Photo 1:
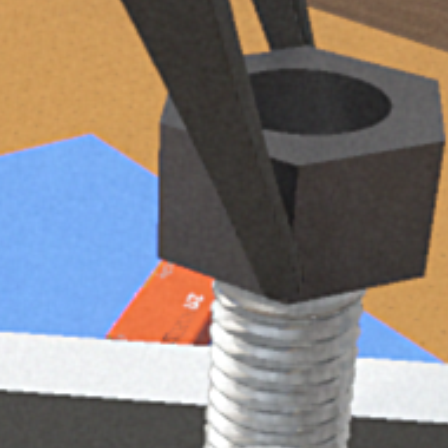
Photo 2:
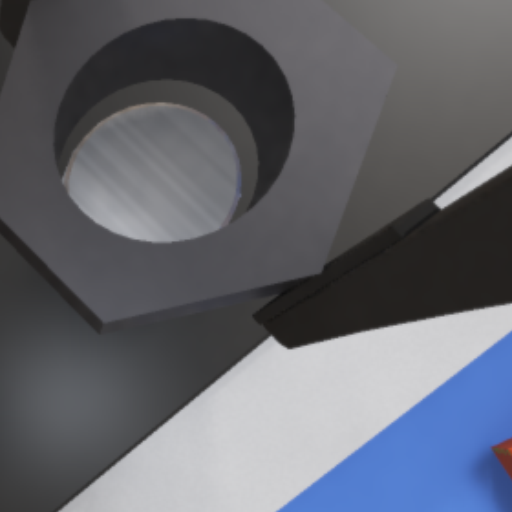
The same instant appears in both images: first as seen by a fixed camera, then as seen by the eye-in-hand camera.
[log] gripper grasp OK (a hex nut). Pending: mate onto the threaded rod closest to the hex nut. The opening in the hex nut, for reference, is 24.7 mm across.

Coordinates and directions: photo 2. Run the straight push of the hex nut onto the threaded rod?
Yes. It's lined up and straight, so push it straight on.
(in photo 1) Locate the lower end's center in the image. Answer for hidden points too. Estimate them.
(292, 234)
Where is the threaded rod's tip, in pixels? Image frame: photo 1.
(289, 273)
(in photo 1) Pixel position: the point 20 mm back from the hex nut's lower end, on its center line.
(303, 103)
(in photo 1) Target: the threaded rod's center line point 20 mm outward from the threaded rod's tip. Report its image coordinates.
(299, 147)
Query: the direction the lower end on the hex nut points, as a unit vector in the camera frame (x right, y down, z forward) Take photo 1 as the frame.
[-0.02, 0.77, 0.63]
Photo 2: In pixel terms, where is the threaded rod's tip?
(150, 184)
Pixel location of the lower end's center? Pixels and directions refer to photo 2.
(154, 173)
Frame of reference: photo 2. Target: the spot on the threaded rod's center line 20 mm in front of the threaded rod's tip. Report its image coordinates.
(164, 146)
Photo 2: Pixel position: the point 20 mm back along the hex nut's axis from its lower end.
(169, 131)
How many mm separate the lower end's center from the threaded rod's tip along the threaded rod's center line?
6 mm
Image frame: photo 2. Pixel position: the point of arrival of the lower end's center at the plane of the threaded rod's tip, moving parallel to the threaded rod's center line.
(150, 184)
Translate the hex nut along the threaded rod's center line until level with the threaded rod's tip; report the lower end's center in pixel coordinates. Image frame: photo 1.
(289, 273)
